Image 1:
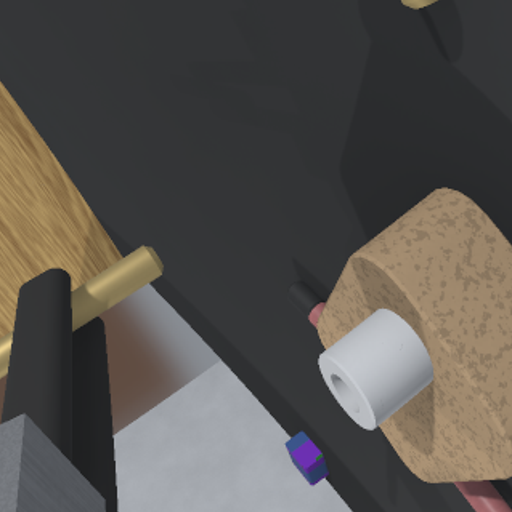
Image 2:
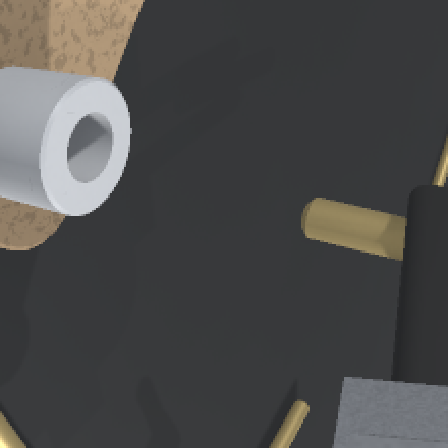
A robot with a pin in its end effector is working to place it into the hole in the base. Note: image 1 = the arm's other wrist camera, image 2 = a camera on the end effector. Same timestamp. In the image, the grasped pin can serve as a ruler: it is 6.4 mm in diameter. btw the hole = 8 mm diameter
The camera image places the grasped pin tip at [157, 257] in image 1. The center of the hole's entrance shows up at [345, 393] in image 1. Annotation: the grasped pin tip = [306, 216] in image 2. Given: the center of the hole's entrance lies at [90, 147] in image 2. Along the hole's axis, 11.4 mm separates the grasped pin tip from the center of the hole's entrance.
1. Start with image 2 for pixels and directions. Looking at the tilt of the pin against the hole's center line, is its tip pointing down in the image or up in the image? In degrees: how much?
down, 1°
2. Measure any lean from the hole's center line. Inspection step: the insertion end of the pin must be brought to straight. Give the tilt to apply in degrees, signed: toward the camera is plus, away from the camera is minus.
-4°
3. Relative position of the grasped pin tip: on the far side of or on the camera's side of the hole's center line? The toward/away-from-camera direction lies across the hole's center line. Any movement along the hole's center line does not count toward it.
far side
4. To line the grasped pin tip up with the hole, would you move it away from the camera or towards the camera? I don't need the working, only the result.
towards
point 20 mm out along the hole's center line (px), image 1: [250, 463]
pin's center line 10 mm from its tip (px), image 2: [368, 230]
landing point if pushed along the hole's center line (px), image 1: [205, 222]
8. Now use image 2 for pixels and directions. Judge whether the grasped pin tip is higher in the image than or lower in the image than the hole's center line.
lower
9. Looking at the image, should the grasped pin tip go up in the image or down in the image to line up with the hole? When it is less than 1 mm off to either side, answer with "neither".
up
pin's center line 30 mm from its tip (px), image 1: [23, 343]
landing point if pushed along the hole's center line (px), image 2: [241, 200]
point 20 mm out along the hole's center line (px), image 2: [244, 181]
